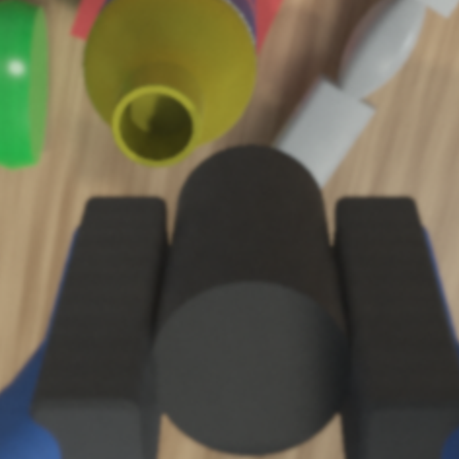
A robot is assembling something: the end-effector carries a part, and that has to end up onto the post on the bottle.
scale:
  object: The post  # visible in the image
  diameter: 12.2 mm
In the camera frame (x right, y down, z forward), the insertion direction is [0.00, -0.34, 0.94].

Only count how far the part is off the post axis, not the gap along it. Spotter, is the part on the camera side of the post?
Yes

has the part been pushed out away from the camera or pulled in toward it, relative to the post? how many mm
pulled in toward the camera, 2 mm

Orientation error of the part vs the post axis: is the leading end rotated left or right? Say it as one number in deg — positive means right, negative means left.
0

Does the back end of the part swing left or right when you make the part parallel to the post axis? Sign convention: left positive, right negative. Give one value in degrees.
0

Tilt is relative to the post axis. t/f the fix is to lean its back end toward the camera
false

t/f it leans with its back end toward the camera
true

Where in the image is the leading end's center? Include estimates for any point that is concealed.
[250, 213]

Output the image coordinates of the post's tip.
[156, 127]

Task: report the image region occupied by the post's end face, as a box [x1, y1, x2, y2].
[110, 84, 201, 168]

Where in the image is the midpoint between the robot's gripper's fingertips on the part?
[250, 264]

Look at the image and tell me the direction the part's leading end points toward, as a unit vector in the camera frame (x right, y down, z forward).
[0.00, -0.30, 0.95]

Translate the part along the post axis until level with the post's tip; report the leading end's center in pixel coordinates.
[250, 125]

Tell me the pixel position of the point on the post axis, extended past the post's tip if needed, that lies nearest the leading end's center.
[136, 215]

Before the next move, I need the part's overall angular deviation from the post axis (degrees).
3
